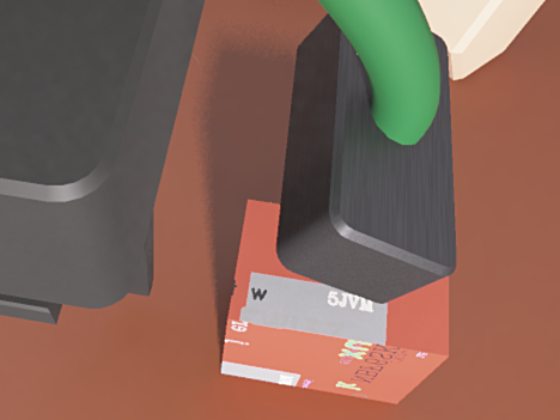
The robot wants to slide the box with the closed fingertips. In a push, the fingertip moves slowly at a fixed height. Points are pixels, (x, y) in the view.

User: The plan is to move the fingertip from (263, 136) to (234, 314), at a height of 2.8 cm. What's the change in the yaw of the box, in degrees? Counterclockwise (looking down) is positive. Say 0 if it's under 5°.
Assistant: 40
